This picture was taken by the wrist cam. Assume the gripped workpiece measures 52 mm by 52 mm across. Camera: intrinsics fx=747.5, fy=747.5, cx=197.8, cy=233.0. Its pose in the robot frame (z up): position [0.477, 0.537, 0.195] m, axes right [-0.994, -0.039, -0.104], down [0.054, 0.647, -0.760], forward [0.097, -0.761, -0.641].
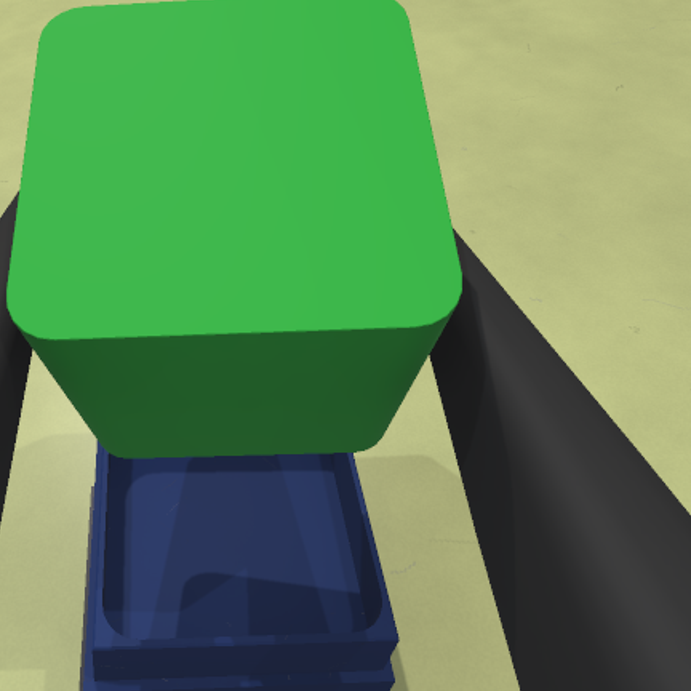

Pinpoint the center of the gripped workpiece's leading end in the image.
[235, 318]

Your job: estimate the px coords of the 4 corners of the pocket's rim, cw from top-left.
[110, 400], [334, 398], [390, 631], [100, 640]

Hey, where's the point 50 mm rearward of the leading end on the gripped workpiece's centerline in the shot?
[227, 169]

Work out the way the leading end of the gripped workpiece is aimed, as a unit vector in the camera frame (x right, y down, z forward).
[0.07, 0.50, 0.87]

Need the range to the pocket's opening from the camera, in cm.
16.7 cm

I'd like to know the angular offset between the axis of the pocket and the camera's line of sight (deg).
31°

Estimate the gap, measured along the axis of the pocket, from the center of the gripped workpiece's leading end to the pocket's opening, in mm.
39.3 mm

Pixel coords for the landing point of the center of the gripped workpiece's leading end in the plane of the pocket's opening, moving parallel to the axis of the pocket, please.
[219, 439]

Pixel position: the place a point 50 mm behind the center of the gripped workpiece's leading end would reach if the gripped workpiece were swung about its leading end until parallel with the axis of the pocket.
[267, 84]

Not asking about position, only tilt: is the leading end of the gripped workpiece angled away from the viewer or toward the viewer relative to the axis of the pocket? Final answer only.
away

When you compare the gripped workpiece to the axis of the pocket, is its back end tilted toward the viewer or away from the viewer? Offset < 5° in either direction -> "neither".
toward

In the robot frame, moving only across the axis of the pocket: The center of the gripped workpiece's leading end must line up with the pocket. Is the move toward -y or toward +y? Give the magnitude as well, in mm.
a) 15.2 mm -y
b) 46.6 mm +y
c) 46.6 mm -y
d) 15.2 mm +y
d

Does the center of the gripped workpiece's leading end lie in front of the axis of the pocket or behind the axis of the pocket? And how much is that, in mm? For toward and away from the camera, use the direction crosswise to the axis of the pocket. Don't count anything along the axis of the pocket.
behind, 14.6 mm

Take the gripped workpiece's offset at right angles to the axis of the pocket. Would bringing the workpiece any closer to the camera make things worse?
No

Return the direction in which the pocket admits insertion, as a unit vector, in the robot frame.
[0.17, 0.02, -0.99]

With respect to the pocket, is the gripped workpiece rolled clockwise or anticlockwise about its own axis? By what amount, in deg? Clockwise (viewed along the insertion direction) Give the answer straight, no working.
clockwise, 3°

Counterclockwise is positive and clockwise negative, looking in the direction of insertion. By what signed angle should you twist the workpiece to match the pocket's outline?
+3°

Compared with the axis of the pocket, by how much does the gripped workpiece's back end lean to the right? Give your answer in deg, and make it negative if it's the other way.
-4

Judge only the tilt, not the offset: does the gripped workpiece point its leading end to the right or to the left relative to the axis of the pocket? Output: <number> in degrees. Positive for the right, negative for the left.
4

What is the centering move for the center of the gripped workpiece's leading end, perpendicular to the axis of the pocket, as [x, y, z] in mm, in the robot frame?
[-3.4, 15.2, -0.3]

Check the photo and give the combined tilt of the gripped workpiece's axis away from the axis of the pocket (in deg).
22°
